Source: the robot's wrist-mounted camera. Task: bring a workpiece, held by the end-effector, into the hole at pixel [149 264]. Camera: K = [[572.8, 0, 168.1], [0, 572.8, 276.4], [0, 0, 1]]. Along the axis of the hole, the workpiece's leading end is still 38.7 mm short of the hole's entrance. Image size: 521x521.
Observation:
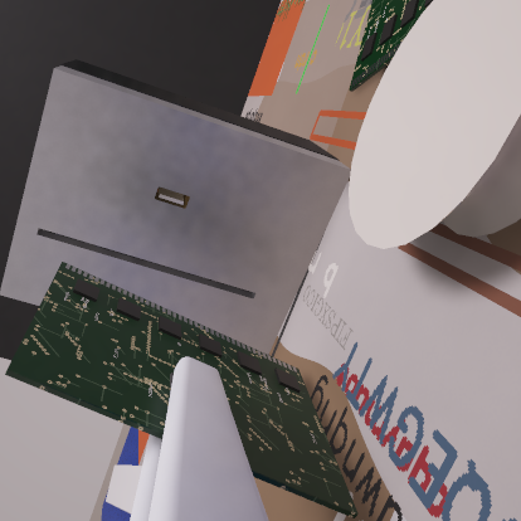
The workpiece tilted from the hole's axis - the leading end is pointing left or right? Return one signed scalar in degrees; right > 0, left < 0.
1.3
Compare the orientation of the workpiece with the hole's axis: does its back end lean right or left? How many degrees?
left, 1.3°
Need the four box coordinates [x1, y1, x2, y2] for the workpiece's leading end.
[66, 263, 293, 369]
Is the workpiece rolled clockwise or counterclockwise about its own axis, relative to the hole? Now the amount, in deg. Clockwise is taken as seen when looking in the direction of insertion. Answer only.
clockwise, 8.1°
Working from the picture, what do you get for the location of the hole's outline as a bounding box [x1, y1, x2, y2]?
[39, 228, 253, 298]
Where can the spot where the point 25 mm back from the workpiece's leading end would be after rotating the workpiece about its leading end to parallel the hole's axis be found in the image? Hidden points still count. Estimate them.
(187, 357)
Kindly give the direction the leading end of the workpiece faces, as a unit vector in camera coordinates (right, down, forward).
[0.00, -0.36, 0.93]
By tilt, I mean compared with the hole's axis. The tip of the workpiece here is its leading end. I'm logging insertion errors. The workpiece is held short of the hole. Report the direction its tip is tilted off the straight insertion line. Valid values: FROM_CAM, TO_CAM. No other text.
FROM_CAM
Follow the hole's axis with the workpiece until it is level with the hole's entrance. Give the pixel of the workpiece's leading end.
(178, 274)
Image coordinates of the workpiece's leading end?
(183, 318)
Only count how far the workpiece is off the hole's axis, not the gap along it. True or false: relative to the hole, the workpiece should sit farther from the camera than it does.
False
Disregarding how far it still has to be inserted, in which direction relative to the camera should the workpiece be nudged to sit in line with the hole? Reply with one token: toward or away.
toward
